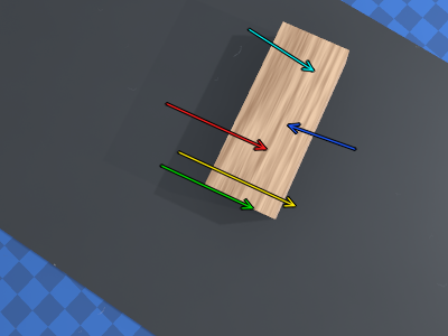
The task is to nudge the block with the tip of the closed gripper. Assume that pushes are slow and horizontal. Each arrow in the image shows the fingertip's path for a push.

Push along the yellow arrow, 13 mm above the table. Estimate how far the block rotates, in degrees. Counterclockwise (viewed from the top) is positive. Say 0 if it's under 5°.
51
